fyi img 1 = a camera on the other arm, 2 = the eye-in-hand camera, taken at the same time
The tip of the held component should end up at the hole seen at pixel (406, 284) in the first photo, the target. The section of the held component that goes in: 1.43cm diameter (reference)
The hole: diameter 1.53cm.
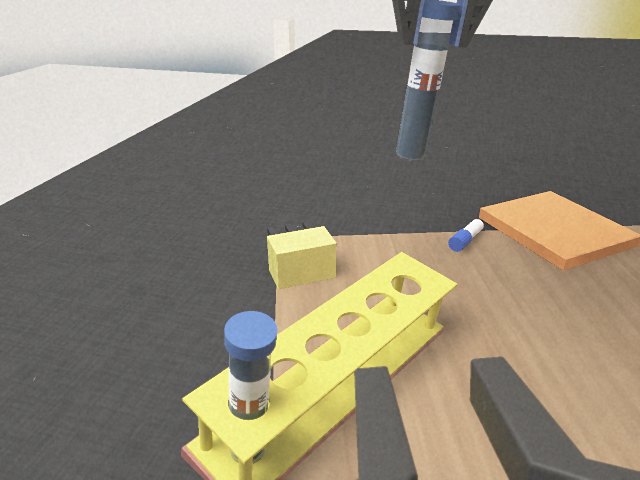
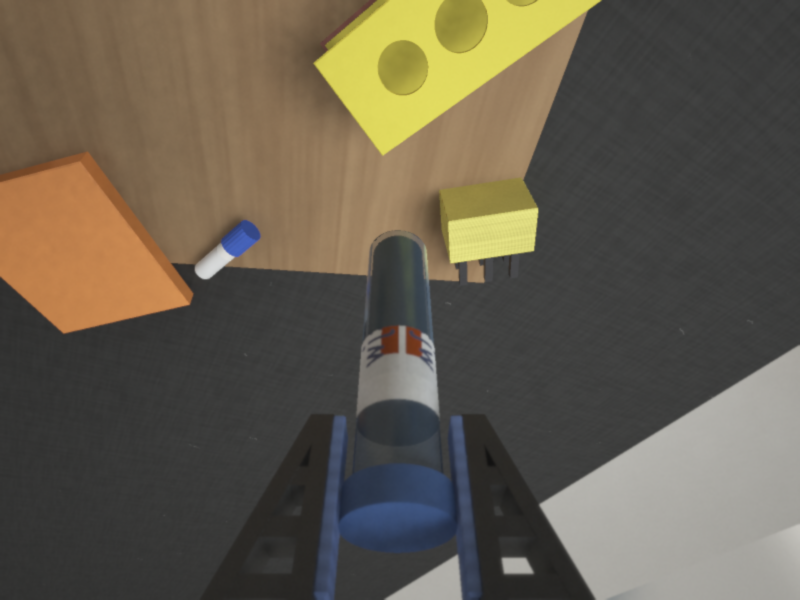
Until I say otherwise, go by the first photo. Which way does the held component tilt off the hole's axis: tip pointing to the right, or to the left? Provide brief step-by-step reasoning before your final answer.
Tip at (410, 156)
50 mm back along its center line: (430, 46)
If it were straight, that would be at (433, 49)
The difference has a component of 3.6 px to the left
At about 2.37 px/mm, that's 3.6 / 2.37 = 1.5 mm
Its rear end leans asin(1.5 / 50) = 2° that way, so its tip points to the right
Answer: right

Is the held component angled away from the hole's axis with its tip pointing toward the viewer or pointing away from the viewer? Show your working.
If it were straight, the held component would be seen about 65° from end-on
It's seen about 69° from end-on
Its rear end leans 69 - 65 = 4° away from the viewer, so its tip points toward the viewer
Answer: toward

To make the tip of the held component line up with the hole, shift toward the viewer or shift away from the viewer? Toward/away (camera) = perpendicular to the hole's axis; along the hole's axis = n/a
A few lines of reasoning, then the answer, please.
Tip at (410, 156), hole at (406, 284)
Gap along the axis ≈ 54.4 mm
Pushed straight in, it lands at (390, 247)
Its miss has a component of 32.7 px away from the viewer
Scale that way ≈ 1.15 px/mm
Offset = 32.7 / 1.15 = 28.4 mm
Answer: toward

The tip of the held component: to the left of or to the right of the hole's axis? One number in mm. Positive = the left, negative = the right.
12.3
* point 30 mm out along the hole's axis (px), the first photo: (419, 234)
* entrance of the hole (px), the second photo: (402, 68)
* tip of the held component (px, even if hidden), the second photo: (397, 252)
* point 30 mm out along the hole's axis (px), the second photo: (404, 95)
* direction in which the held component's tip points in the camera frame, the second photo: [0.00, -0.67, 0.74]
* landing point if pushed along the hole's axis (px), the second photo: (397, 167)
